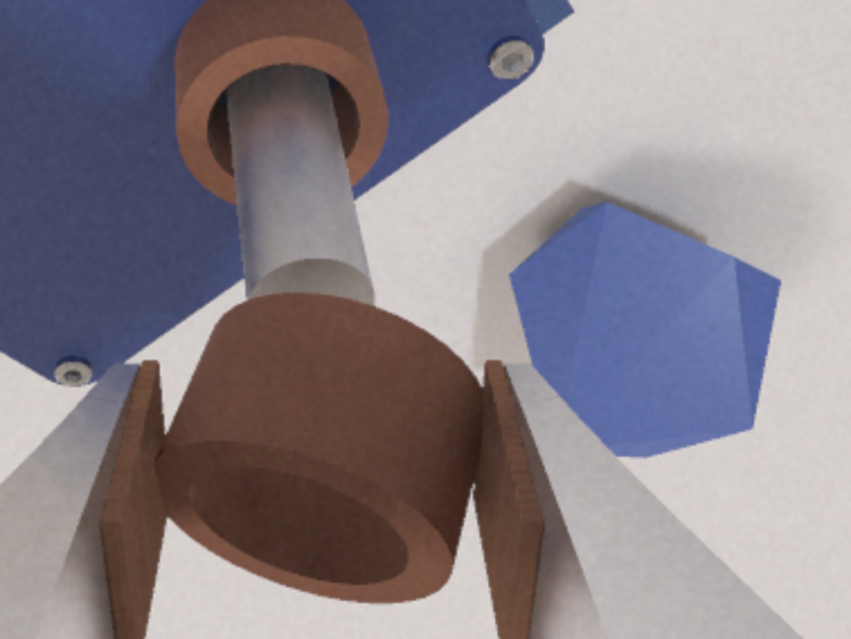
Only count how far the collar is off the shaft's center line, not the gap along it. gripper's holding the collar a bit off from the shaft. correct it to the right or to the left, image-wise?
to the left
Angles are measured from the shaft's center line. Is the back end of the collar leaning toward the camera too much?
No
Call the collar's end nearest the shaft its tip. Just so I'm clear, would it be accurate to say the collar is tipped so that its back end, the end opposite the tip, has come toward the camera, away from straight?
No
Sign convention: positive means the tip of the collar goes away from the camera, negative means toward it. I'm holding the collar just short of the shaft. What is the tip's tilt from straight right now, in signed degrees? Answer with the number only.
-6
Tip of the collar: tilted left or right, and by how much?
Right by 24°
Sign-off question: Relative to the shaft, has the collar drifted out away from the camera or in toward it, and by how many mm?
In toward the camera, 4 mm
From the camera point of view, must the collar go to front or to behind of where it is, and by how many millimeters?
To behind, 4 mm
